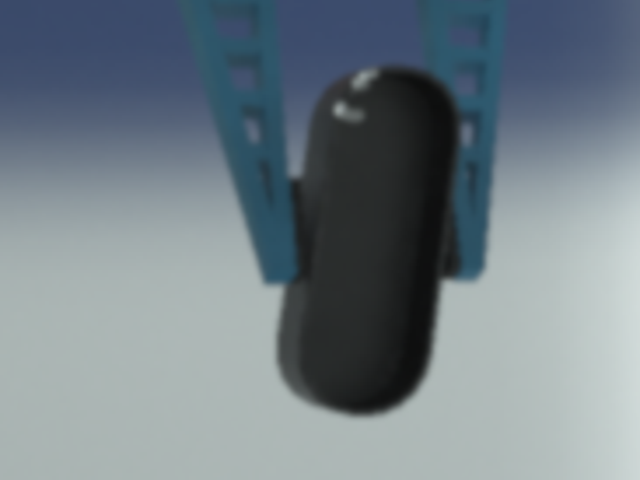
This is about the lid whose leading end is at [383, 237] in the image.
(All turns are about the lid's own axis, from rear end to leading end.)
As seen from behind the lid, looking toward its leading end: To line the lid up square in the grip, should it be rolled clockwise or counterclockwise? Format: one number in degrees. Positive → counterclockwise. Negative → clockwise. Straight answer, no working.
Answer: -6

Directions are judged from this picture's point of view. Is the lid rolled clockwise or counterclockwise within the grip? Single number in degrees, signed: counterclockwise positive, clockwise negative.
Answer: -6

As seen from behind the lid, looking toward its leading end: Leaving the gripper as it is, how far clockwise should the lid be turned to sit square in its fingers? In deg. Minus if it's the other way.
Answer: 6
